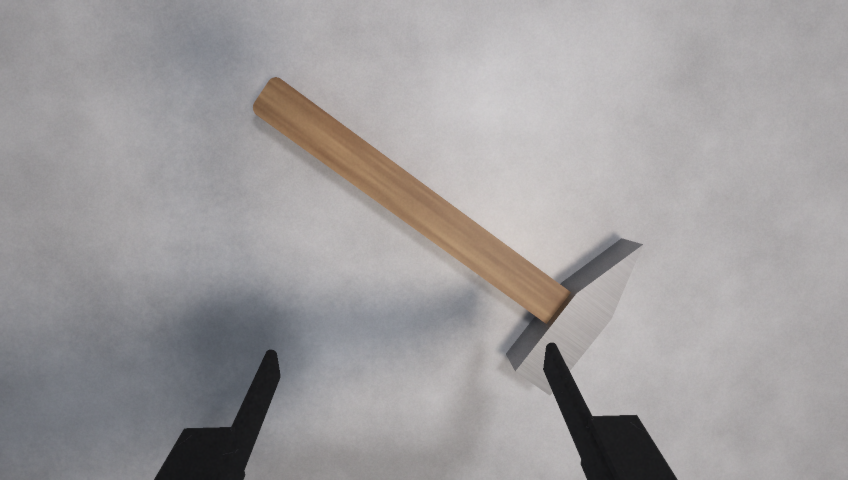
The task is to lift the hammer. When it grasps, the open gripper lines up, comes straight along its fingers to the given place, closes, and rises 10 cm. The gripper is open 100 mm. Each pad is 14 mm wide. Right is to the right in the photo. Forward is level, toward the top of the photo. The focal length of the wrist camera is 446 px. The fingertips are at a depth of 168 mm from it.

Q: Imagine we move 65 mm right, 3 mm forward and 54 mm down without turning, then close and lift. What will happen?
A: It's held firmly, and lifts cleanly.

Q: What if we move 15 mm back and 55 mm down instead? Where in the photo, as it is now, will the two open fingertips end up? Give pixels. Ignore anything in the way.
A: (312, 346) and (510, 342)
